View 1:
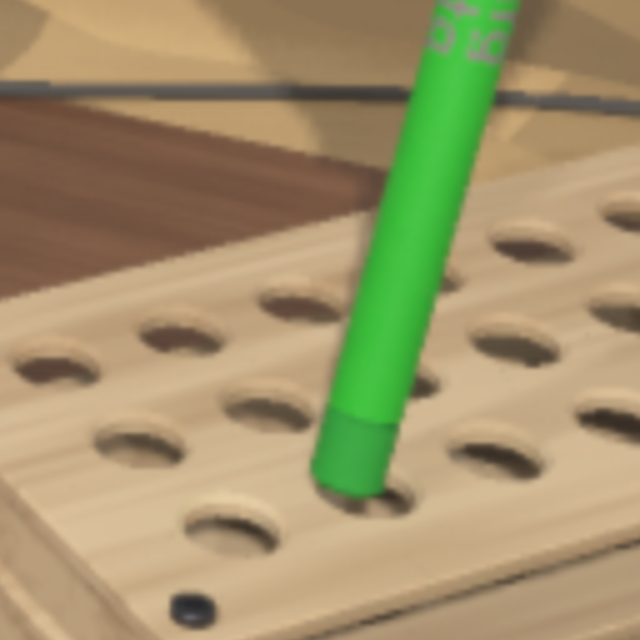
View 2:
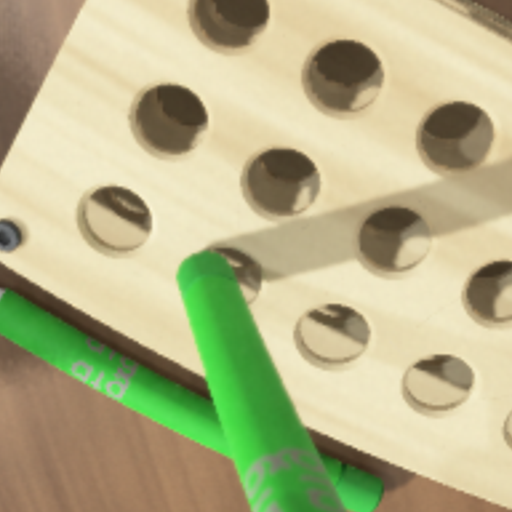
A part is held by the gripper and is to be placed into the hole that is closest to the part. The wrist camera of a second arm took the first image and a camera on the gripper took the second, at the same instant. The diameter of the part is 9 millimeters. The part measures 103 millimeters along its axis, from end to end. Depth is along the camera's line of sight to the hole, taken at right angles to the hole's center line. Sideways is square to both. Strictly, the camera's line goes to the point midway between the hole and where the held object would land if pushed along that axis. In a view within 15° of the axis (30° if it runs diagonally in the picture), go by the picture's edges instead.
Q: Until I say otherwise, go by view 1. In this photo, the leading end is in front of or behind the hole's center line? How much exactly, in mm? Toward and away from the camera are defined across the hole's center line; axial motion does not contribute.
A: 2.5 mm in front

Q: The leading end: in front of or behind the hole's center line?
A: in front

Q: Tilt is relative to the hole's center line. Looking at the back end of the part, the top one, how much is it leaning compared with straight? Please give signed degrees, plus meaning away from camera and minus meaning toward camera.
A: +15.9°

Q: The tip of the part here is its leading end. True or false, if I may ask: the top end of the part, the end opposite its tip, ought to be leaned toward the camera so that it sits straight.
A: True

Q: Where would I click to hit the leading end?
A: (343, 486)

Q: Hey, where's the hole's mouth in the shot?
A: (367, 487)

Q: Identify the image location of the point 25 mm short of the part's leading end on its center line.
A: (396, 296)

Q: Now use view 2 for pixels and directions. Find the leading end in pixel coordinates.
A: (203, 274)

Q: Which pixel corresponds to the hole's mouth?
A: (225, 282)

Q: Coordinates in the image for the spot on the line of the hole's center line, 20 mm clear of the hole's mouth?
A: (207, 340)

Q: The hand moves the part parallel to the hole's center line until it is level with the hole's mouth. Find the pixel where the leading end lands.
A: (204, 271)

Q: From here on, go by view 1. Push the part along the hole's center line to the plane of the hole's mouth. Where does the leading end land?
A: (342, 494)

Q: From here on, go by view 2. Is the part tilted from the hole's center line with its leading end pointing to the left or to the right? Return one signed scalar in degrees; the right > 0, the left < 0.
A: -16.3

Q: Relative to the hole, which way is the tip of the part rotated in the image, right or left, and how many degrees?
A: Left, 16.3 degrees

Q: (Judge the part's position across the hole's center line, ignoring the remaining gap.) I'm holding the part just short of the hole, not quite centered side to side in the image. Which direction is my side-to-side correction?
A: Rightward.
